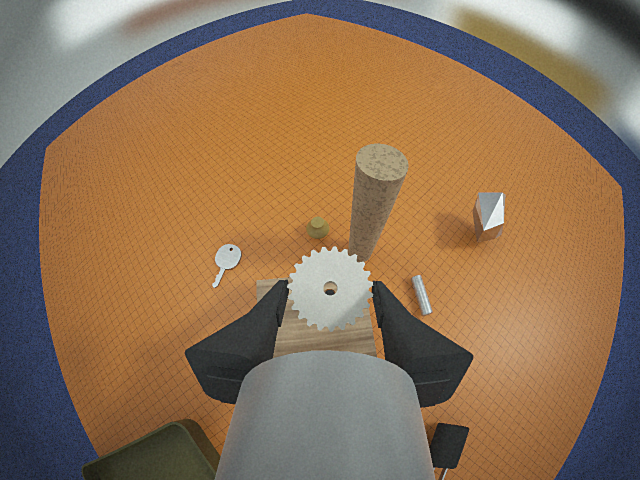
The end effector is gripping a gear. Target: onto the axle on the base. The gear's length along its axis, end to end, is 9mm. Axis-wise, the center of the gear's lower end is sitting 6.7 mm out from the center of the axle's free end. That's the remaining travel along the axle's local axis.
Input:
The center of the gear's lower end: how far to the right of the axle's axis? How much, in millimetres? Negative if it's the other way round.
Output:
0.2
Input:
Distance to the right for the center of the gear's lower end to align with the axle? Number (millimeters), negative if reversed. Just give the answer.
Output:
-0.2
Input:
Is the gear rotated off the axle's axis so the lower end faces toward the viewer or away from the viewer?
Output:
away
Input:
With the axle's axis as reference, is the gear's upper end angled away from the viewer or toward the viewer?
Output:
toward
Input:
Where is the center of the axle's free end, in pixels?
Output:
[329, 294]
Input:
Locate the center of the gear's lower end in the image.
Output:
[330, 289]
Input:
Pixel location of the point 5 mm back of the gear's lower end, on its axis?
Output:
[330, 289]
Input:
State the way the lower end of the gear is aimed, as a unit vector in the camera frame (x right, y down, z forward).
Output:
[0.04, 0.30, 0.95]
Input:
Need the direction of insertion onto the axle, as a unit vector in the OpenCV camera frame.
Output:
[0.01, 0.48, 0.88]
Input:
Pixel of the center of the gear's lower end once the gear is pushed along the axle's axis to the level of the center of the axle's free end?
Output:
[330, 292]
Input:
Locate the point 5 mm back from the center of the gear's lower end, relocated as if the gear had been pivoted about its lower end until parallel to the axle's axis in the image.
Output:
[330, 287]
